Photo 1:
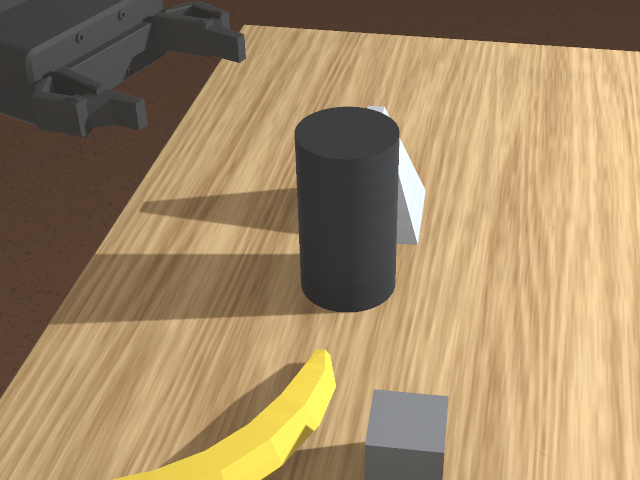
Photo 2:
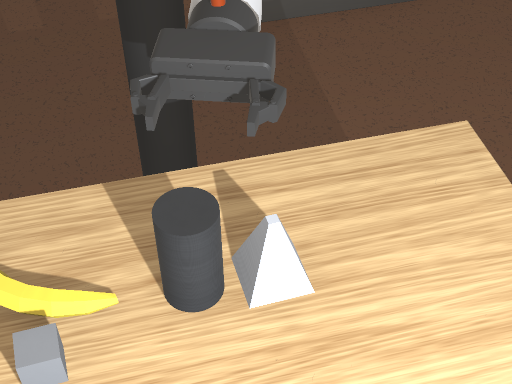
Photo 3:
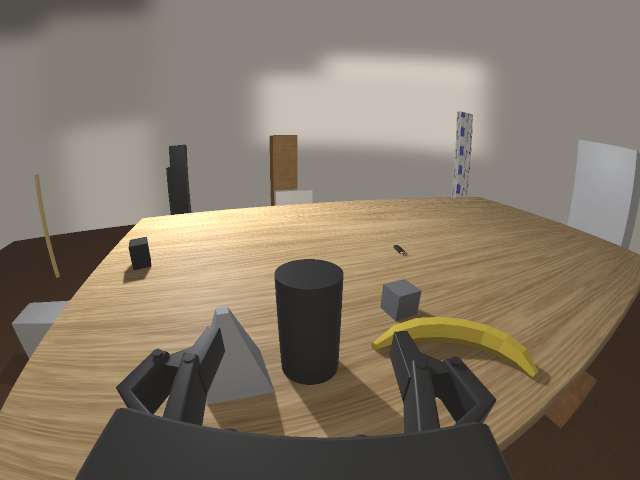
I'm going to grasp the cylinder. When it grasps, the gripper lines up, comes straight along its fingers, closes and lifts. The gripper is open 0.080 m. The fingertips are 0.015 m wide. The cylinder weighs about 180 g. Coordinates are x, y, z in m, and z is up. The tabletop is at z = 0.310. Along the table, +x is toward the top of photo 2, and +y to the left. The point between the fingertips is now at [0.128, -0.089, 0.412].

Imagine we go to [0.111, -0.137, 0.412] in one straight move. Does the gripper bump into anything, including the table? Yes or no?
No
